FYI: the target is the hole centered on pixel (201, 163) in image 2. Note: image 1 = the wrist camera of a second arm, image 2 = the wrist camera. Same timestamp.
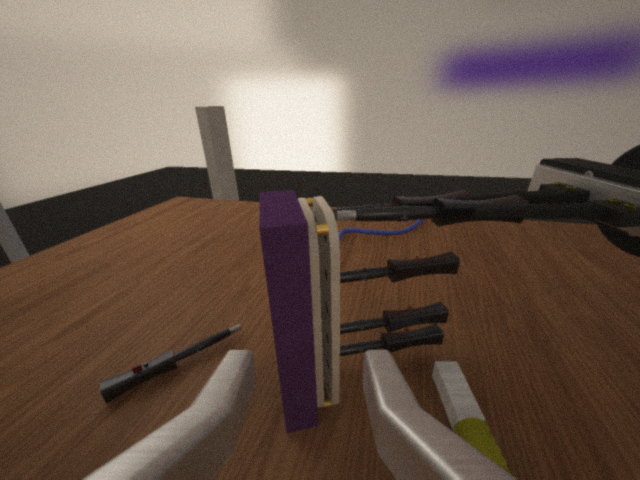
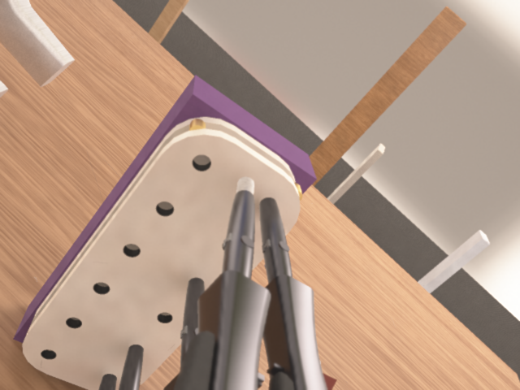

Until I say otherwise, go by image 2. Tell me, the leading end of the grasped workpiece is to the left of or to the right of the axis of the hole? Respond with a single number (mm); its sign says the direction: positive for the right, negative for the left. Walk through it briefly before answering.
Leading end at [245, 183], hole at [201, 163]
Gap along the axis ≈ 5.0 mm
Pushed straight in, it lands at [245, 175]
Its miss has a component of 43.2 px to the right
Scale that way ≈ 3.19 px/mm
Offset = 43.2 / 3.19 = 13.5 mm
So: 13.5
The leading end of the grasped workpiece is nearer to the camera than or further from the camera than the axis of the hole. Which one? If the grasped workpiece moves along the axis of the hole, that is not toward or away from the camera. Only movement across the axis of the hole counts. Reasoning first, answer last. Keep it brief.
Image 2: leading end at [245, 183], hole at [201, 163]
Image 1: leading end at [337, 216], hole at [333, 235]
Let g be the gap along the axis, d the offset away from image 2's camera, and s the offset to the right in image 2
s ≈ 13.5 mm
In image 2 it looks 5.5 mm out along the axis: 0.47 g + 0.88 d - 0.08 s = 5.5
In image 1 it looks 2.7 mm out along the axis: 0.98 g - 0.19 d - 0.1 s = 2.7
Solving: g = 5.1 mm, d = 4.8 mm
So: further
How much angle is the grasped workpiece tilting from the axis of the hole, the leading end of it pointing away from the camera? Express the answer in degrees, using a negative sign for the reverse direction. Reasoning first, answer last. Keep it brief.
If it were straight, the grasped workpiece would be seen about 31° from end-on
It's seen about 28° from end-on
Its back end leans 31 - 28 = 3° nearer to the camera, so its leading end points further from the camera
So: 3
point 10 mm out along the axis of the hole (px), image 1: [354, 233]
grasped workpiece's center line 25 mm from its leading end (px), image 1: [384, 214]
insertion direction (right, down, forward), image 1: [-0.98, 0.11, -0.16]
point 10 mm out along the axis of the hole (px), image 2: [200, 179]
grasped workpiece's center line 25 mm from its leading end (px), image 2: [241, 228]
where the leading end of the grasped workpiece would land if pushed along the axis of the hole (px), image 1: [327, 216]
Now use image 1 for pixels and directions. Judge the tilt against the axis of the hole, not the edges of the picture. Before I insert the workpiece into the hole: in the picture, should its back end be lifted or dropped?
Lifted
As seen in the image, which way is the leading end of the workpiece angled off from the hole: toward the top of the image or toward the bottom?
top
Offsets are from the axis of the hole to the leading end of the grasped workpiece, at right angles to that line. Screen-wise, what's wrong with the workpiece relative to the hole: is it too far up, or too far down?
It's too far up on the screen.
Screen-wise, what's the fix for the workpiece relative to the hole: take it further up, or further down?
Take it further down on the screen.
